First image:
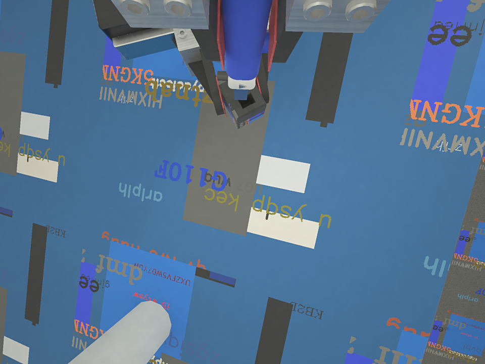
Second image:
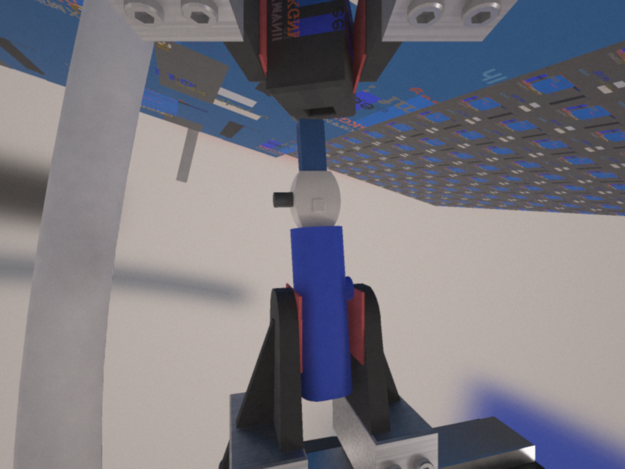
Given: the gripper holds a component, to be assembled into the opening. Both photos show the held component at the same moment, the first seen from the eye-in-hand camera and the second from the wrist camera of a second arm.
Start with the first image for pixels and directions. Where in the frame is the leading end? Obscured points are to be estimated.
(240, 96)
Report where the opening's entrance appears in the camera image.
(246, 100)
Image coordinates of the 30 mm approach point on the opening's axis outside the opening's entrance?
(247, 78)
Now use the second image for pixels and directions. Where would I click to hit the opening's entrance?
(320, 112)
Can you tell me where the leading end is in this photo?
(309, 122)
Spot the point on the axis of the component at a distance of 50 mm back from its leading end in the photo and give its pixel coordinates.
(320, 301)
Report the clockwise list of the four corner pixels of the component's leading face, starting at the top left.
(299, 118), (323, 119), (319, 125), (296, 124)
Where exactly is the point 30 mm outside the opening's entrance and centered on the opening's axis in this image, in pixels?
(321, 216)
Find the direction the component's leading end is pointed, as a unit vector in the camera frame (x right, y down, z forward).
[-0.06, -1.00, 0.03]
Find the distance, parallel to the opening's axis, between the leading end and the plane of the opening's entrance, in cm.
0.4 cm
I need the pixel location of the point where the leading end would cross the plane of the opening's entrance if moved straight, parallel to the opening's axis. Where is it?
(309, 109)
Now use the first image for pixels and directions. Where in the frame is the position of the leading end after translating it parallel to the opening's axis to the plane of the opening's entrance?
(240, 98)
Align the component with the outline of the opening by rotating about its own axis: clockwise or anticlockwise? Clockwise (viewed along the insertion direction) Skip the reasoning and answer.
anticlockwise
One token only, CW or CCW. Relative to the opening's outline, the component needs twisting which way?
CCW
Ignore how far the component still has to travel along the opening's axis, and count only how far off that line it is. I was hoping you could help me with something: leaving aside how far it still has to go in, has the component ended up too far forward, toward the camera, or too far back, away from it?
back
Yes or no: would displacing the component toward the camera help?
Yes
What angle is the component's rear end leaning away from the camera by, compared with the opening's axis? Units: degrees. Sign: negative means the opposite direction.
4
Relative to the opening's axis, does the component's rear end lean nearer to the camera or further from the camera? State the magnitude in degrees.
further, 4 degrees
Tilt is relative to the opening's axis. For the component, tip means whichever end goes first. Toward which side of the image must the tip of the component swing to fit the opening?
Right
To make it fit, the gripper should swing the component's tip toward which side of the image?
Right
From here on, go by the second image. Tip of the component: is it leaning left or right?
Left.
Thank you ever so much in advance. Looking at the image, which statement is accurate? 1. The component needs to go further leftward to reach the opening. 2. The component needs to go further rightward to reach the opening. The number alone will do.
2
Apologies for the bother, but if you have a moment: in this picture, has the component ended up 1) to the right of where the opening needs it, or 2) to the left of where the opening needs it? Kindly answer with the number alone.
2
